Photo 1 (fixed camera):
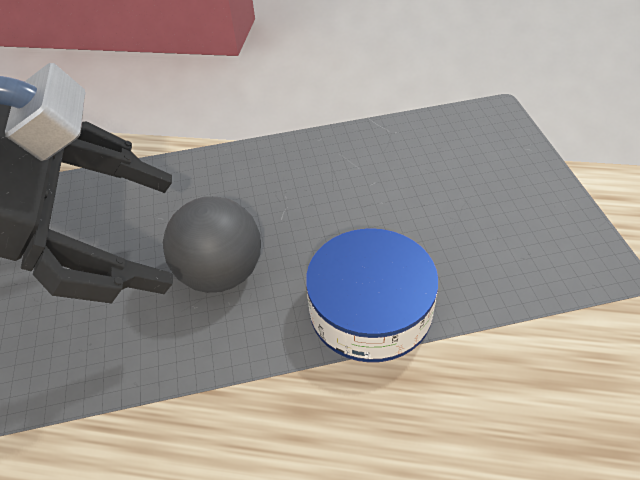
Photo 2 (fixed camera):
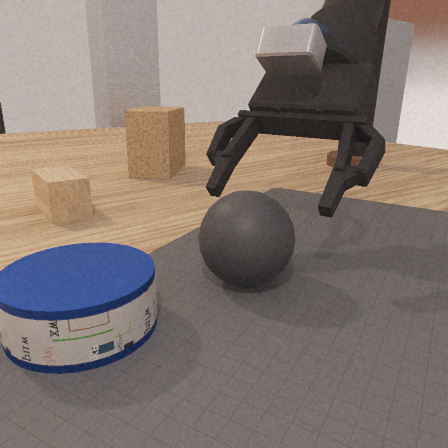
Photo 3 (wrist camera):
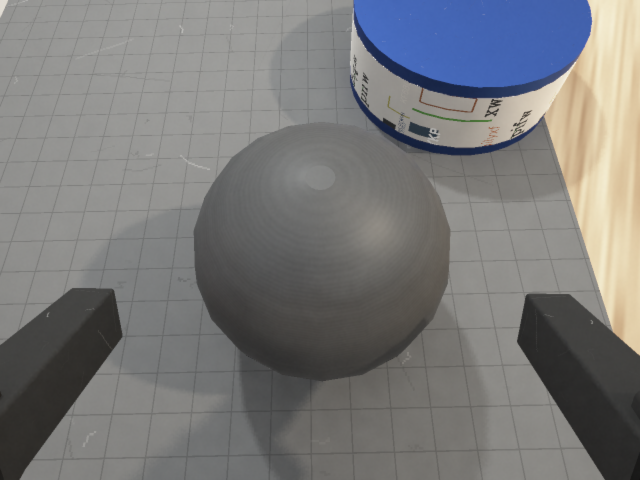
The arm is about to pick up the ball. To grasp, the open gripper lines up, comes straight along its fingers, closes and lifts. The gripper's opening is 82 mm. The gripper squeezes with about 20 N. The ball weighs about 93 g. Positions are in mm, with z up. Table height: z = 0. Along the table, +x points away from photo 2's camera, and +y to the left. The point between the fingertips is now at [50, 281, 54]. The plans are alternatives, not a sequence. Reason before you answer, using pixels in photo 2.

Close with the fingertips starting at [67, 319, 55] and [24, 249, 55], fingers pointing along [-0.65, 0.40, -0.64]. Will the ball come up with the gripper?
Open fingertips: [213, 193] and [316, 211]
Their height above the table: 55 mm
Way in: clear.
The fingers overlap it by 4 mm from their tips.
They meet a corner or a slope.
That's too steep for friction to hold.
Answer: No.

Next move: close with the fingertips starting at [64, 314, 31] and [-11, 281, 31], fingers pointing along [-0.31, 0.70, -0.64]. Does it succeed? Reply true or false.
Open fingertips: [219, 224] and [272, 265]
Their height above the table: 31 mm
Way in: clear.
The fingers overlap it by 38 mm from their tips.
Width at the pads: 66 mm
Once gripped, the pads press on it head-on.
Weight: about 93 g
Center of mass: [246, 238]
The pads can hold that.
Answer: true

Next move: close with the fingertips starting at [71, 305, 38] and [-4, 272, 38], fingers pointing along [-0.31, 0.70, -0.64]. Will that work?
Open fingertips: [231, 212] and [286, 250]
Their height above the table: 38 mm
Way in: clear.
The fingers overlap it by 24 mm from their tips.
Width at the pads: 63 mm
Once gripped, the pads press on it about 20° from head-on.
Weight: about 93 g
Center of mass: [246, 238]
The pads can hold that.
Answer: Yes

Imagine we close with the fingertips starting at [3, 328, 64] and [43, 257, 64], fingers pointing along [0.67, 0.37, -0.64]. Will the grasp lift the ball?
Open fingertips: [195, 205] and [300, 191]
Their height above the table: 64 mm
Way in: clear.
The fingers overlap it by 6 mm from their tips.
They meet a corner or a slope.
That's too steep for friction to hold.
Answer: No

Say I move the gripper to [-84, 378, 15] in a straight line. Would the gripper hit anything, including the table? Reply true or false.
Path of the gripper's tip: [264, 201] to [73, 366]
Height above the table: 54 mm to 15 mm
After 87 mm, a finger hits the can at [135, 248].
Answer: true
